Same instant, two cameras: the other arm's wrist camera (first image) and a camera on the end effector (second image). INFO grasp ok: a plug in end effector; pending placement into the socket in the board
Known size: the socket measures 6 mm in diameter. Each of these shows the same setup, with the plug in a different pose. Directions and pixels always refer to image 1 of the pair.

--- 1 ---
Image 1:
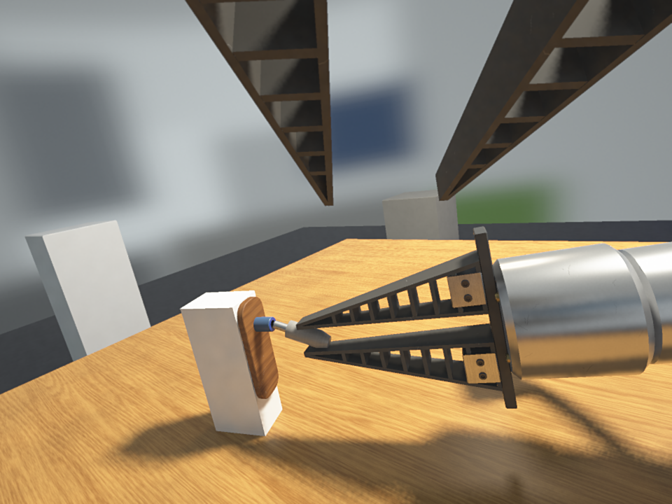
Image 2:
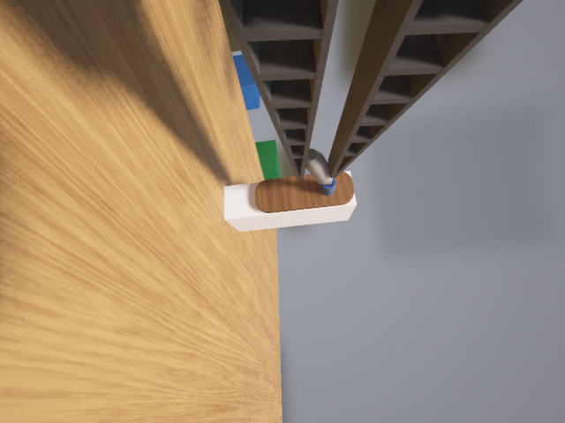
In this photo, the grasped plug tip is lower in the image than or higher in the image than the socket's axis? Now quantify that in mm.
0.0 mm
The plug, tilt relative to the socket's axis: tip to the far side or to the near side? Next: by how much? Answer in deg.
8° to the near side
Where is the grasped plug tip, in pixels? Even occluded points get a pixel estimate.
(273, 324)

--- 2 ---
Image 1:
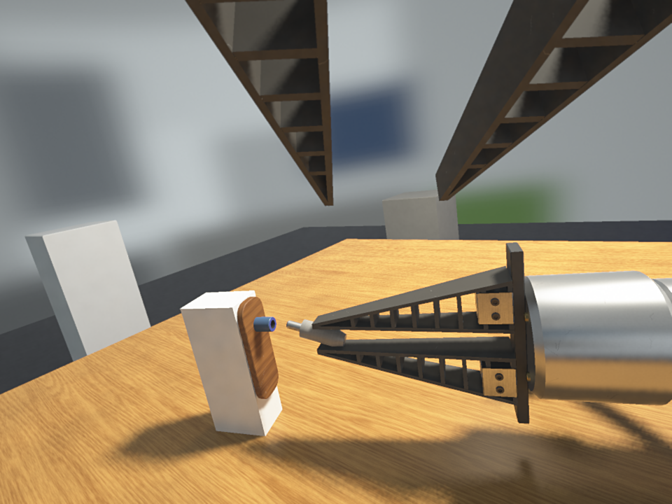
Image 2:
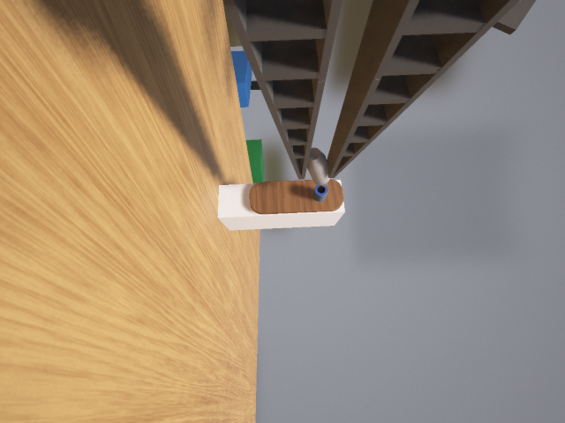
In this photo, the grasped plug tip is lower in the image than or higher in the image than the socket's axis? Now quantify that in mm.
0.0 mm
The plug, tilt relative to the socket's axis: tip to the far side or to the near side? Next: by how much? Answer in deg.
8° to the near side
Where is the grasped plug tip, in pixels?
(287, 324)

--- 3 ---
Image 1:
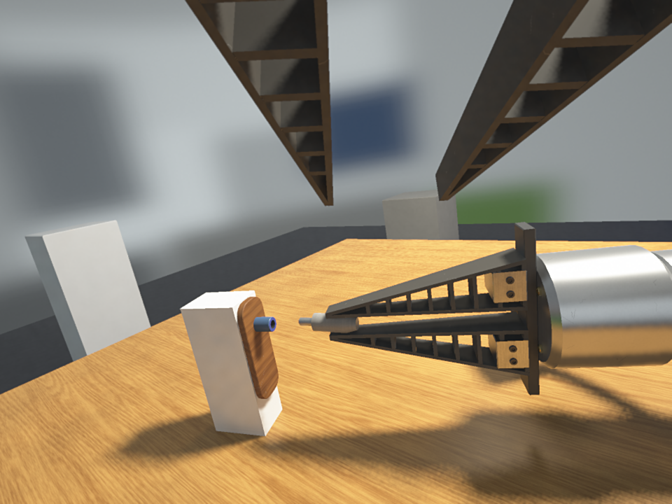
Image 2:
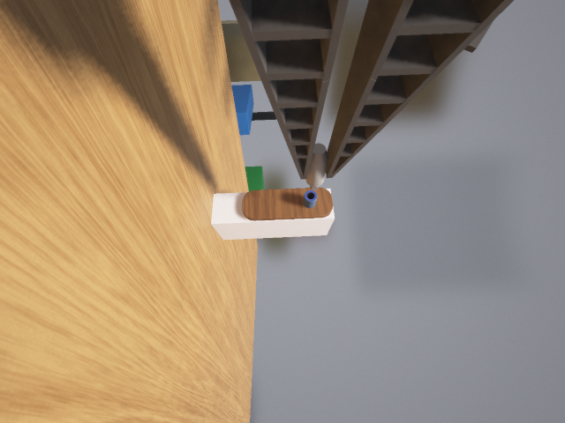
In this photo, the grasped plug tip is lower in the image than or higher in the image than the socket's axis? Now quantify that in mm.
1.7 mm higher
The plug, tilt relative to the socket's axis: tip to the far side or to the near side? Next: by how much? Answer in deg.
0°
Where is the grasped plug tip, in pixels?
(299, 321)

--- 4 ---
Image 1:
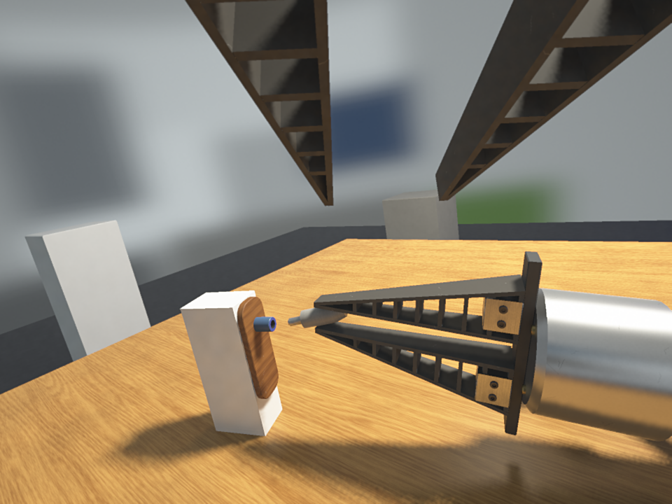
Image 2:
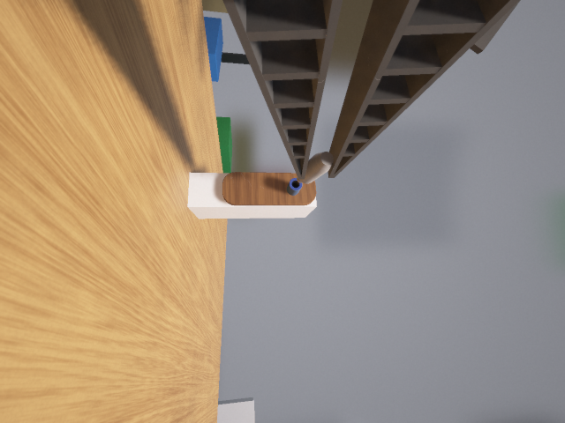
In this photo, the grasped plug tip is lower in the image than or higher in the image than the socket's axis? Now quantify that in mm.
1.0 mm higher
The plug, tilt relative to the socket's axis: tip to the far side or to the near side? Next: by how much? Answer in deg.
0°
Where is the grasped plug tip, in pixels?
(289, 322)

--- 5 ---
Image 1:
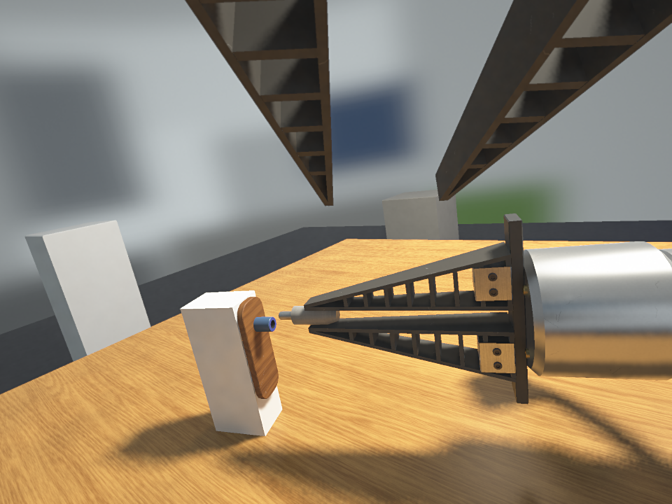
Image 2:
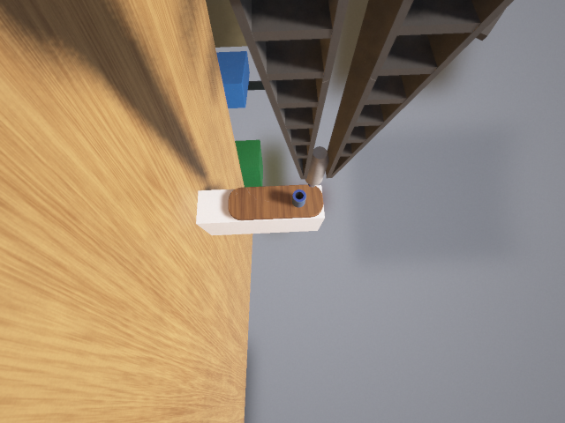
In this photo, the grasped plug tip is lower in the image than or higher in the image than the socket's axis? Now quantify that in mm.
5.5 mm higher
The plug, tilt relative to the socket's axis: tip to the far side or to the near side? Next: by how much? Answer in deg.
0°
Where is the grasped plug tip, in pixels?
(279, 315)

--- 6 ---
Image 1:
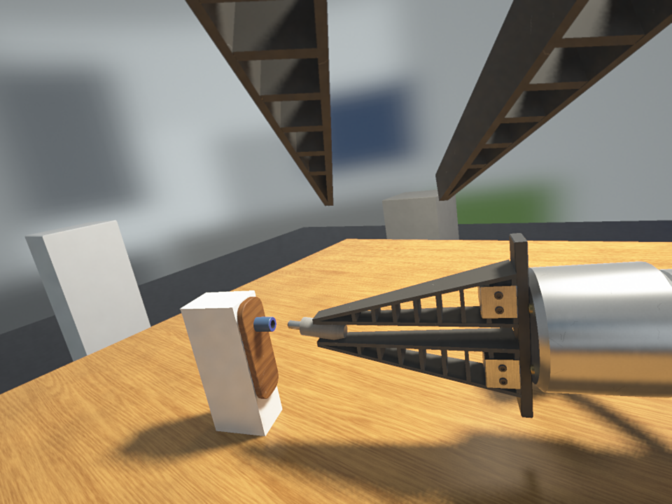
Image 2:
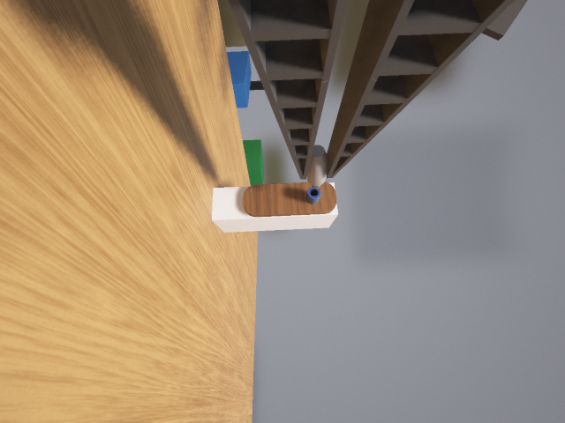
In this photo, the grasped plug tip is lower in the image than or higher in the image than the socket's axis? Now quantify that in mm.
0.1 mm lower
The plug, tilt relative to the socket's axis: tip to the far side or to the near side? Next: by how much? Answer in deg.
1° to the far side
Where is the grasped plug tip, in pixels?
(288, 324)
